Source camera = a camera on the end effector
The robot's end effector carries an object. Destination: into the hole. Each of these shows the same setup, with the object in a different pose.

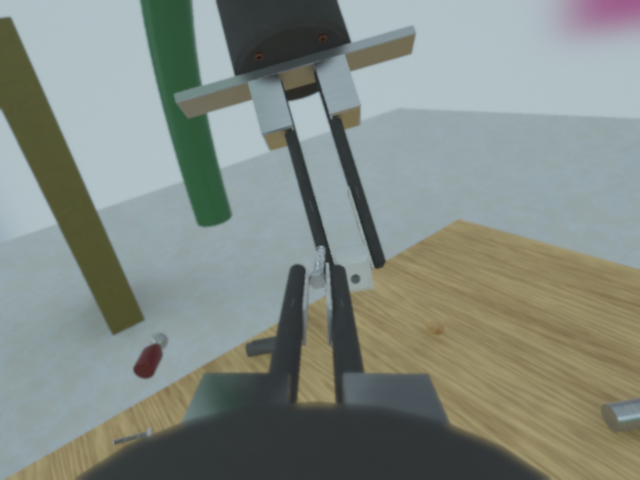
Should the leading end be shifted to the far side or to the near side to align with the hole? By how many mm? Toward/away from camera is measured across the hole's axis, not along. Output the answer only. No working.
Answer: 16 mm to the far side

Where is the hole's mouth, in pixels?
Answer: (355,279)

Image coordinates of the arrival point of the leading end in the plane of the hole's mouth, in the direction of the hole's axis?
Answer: (321,249)

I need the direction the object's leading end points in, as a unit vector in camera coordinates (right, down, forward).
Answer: [0.04, -0.35, 0.93]

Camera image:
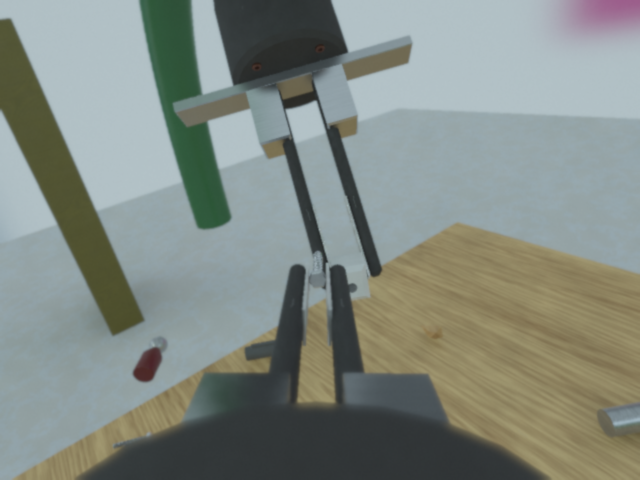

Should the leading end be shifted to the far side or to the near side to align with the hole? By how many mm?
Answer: 18 mm to the far side

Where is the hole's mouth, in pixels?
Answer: (352,288)

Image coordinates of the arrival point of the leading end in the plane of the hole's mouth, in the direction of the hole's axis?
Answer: (317,254)

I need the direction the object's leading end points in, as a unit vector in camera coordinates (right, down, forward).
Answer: [-0.01, -0.25, 0.97]

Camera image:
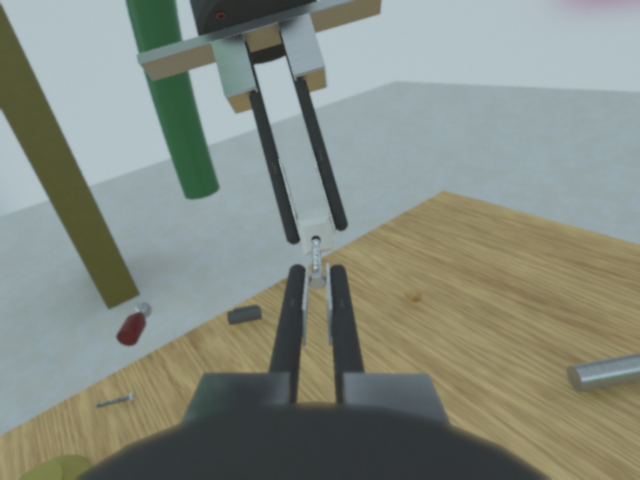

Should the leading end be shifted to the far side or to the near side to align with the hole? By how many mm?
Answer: 1 mm to the far side

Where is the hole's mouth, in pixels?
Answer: (316,240)

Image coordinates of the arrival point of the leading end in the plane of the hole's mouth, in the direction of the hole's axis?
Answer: (315,237)

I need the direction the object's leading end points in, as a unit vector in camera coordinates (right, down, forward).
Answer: [-0.04, -0.47, 0.88]

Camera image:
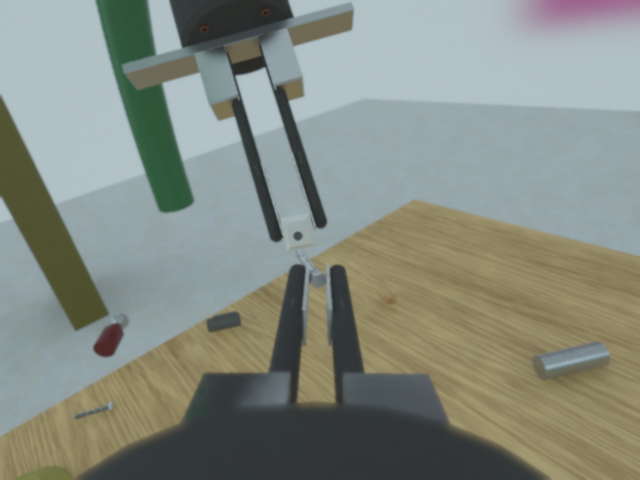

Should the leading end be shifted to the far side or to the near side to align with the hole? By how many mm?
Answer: 1 mm to the near side

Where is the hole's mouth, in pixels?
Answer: (298,236)

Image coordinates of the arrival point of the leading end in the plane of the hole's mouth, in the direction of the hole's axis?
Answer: (298,238)

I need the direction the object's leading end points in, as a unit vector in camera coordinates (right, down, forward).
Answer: [-0.28, -0.31, 0.91]

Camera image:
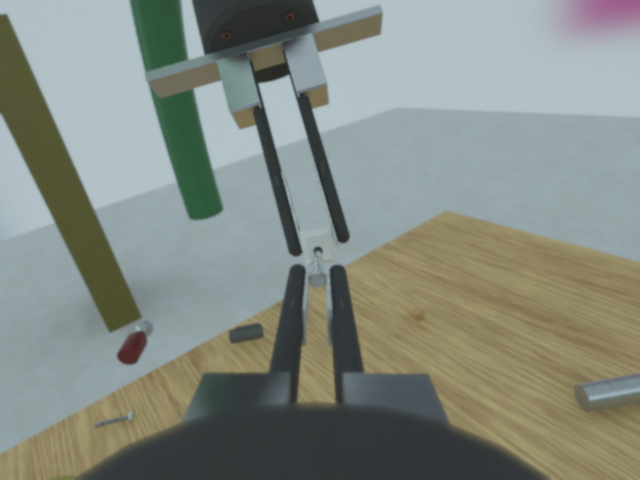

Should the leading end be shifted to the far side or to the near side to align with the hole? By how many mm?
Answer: 0 mm

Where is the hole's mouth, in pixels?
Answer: (317,251)

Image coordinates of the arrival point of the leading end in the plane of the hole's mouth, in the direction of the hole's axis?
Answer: (317,251)

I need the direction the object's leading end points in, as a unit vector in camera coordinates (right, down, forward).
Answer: [-0.01, -0.25, 0.97]

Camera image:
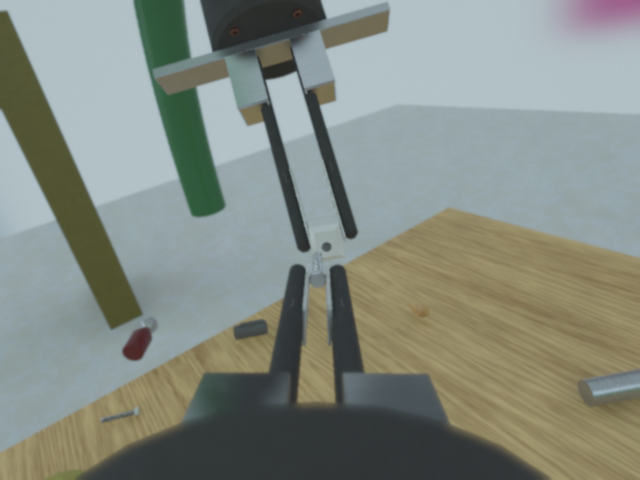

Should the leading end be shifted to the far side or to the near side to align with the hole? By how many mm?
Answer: 1 mm to the near side

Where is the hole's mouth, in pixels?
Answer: (326,247)

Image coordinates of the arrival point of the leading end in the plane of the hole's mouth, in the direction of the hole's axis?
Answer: (317,249)

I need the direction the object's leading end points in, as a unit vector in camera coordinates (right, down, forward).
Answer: [-0.01, -0.26, 0.97]

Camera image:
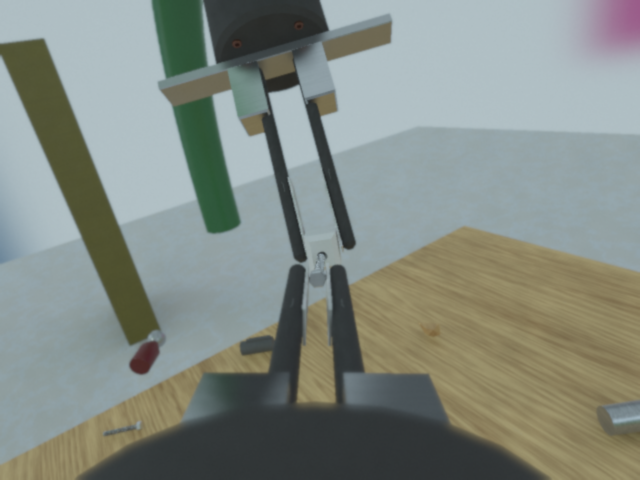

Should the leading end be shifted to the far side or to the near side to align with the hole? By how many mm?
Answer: 0 mm

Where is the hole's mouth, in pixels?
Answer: (322,256)

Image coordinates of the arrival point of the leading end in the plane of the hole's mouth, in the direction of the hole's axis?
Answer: (321,256)

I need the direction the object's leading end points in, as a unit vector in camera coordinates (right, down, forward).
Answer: [0.04, -0.21, 0.98]

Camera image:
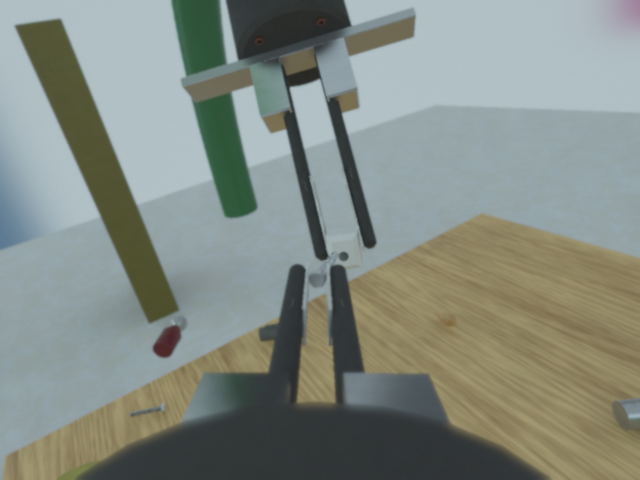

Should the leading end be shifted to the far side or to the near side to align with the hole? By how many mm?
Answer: 3 mm to the far side

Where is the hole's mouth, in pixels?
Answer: (343,256)

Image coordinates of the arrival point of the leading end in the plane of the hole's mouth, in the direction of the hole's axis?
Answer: (335,250)

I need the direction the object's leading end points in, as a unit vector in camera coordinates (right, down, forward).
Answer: [0.25, -0.26, 0.93]
